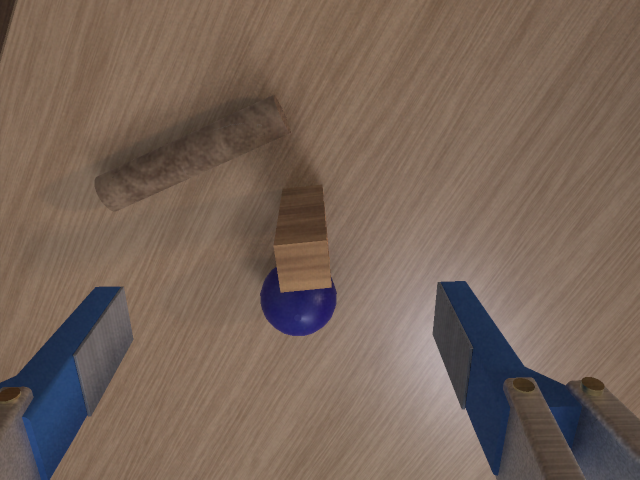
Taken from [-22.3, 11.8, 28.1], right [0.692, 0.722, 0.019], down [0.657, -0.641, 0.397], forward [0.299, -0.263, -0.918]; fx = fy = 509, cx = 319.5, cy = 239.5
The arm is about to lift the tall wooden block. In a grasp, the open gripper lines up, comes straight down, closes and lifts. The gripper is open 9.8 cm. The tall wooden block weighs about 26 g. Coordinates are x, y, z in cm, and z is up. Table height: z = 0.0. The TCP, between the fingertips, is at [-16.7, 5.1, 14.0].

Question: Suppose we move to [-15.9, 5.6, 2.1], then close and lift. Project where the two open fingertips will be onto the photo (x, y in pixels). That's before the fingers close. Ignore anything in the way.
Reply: [218, 200] and [400, 197]

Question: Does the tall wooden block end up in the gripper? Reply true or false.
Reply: true

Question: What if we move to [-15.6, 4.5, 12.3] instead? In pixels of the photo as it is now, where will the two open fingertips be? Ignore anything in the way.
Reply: [159, 317] and [430, 312]

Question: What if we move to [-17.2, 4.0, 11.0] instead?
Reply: [125, 282] and [384, 278]
